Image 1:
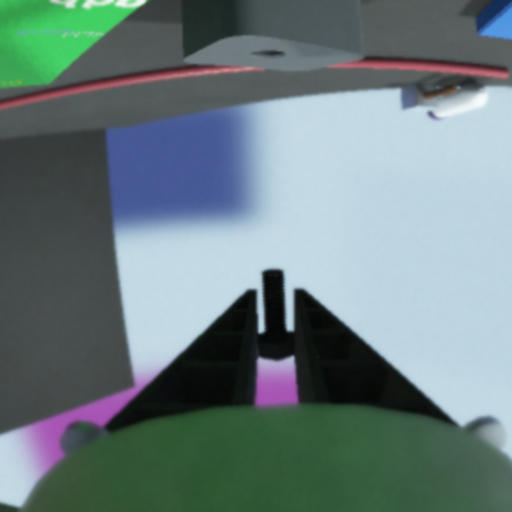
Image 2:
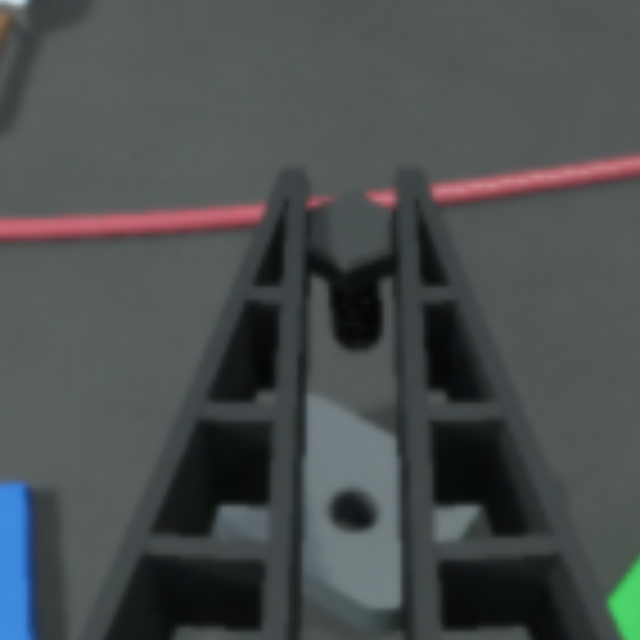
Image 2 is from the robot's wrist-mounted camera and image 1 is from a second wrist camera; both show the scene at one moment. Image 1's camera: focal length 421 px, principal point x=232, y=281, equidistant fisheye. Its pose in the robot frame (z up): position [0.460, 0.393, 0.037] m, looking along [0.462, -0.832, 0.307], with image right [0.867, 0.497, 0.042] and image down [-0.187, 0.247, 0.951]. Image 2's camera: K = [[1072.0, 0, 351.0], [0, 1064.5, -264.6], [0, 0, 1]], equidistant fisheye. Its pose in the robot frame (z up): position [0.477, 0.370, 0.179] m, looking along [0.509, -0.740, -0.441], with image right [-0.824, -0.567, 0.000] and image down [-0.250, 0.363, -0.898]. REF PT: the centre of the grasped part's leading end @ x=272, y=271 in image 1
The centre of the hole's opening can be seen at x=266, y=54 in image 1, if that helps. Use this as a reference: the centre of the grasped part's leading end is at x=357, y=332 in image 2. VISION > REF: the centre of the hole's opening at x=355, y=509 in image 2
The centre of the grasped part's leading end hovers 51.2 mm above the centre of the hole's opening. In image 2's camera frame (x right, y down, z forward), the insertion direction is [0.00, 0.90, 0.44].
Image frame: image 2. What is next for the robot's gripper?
Tilt the grasped part's back end 2° right, pivoting on its leading end. Shift the grasped part 2.7 mm towards the camera. Then slide it straight in.
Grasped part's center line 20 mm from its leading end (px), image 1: x=276, y=345
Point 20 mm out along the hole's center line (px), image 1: x=270, y=141
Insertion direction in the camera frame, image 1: [-0.04, -0.95, -0.31]
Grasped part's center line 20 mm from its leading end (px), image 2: x=351, y=239
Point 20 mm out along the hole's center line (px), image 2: x=355, y=458
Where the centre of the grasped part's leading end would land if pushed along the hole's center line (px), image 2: x=356, y=494
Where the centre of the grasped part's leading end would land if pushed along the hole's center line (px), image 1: x=266, y=57

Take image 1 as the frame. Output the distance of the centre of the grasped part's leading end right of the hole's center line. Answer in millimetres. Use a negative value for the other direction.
-0.2
